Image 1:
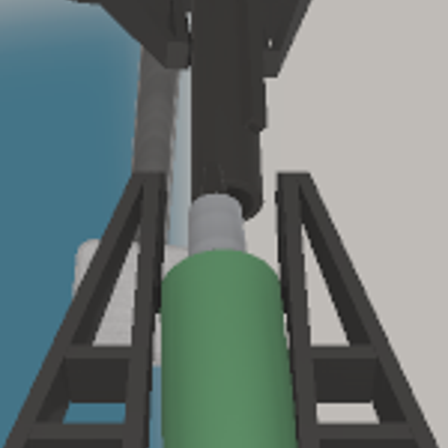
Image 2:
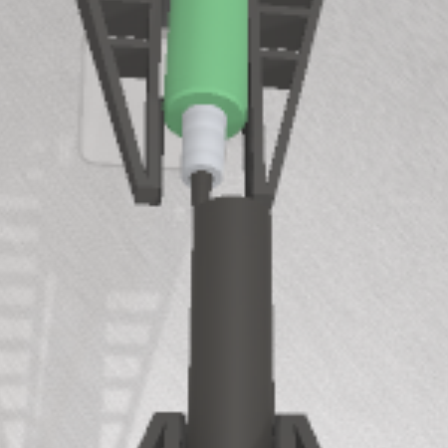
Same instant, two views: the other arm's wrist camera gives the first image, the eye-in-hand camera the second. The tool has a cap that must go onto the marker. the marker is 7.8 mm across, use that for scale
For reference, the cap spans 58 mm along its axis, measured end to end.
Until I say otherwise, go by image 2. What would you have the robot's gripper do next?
Swing the cap's rear end 7° nearer to the camera, pivoting on its leading end. Move the cap 5 mm to the left and 19 mm further from the camera. Then push it straight on.
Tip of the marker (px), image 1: (212, 167)
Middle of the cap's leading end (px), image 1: (227, 204)
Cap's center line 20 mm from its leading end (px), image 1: (224, 110)
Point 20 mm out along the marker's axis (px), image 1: (206, 76)
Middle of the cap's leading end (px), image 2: (232, 214)
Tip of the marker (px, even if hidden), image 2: (199, 219)
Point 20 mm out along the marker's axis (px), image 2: (194, 324)
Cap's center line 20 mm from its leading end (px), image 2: (230, 342)
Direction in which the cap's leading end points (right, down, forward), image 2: [0.01, -0.91, 0.41]
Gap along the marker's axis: 13 mm
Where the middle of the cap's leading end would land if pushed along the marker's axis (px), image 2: (234, 145)
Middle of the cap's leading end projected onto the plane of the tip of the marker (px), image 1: (232, 264)
